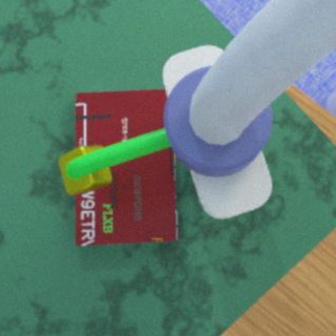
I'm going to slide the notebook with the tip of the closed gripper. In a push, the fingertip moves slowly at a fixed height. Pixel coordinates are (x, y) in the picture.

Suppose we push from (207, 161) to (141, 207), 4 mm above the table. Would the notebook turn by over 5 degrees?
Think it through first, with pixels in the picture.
In the picture, it goes mostly left.
The center of mass is at (125, 165).
The push's line passes below the center of mass.
Pushing left, below the center of mass, turns it clockwise.
Answer: Yes.
